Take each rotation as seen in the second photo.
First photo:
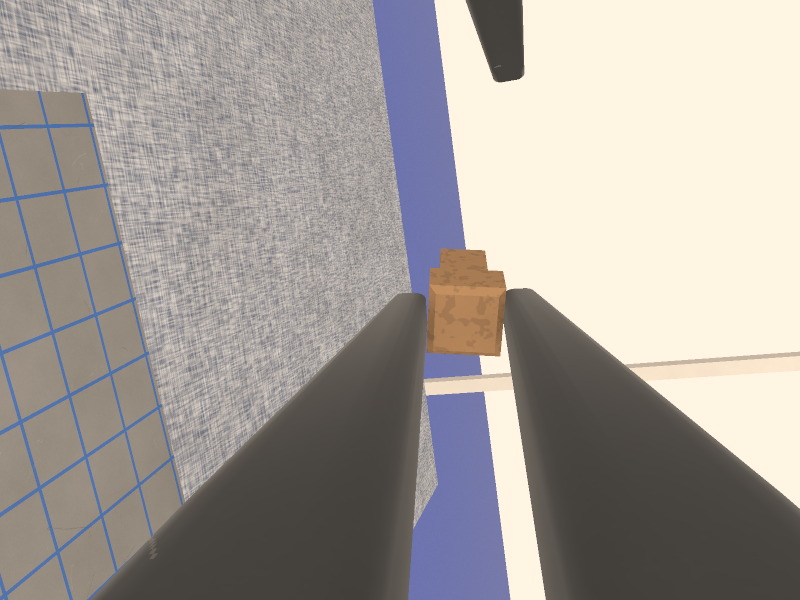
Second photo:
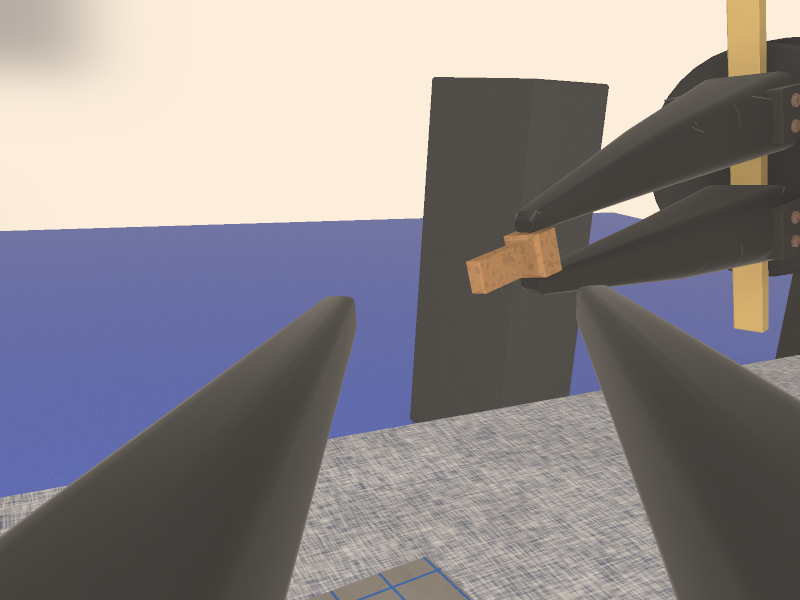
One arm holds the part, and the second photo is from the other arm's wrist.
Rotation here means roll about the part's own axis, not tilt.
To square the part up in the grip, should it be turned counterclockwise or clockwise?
clockwise

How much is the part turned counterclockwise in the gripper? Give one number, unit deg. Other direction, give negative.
6

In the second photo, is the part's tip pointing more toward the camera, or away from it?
toward
